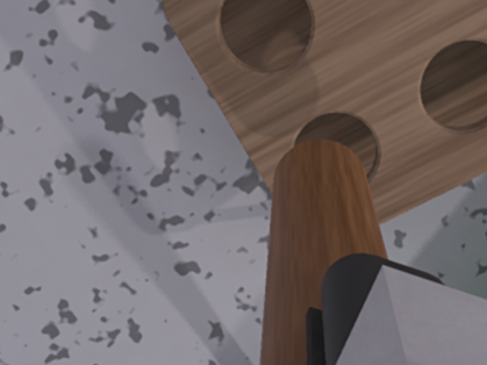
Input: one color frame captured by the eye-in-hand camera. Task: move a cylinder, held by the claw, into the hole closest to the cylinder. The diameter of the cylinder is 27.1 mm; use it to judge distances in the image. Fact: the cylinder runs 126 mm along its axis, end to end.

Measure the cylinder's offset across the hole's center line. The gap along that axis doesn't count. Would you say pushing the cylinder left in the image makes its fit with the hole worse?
Yes

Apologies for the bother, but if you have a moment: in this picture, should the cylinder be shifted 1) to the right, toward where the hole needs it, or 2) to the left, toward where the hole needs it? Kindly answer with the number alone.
1
